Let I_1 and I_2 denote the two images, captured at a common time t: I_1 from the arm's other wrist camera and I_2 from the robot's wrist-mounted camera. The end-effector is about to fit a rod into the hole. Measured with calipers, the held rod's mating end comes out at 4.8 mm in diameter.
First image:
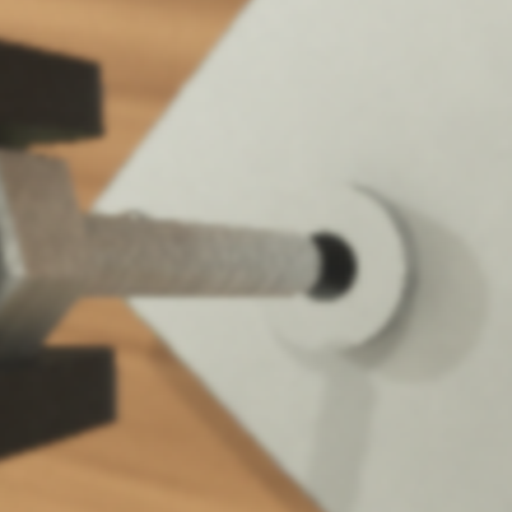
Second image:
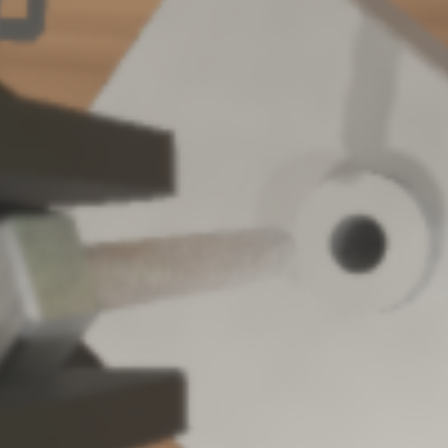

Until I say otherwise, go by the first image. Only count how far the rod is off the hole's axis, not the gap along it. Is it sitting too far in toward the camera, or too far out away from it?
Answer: Too far in toward the camera

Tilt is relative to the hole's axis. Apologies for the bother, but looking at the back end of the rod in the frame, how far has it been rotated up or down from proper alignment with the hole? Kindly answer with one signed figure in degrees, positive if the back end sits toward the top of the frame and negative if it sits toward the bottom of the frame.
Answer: +2°
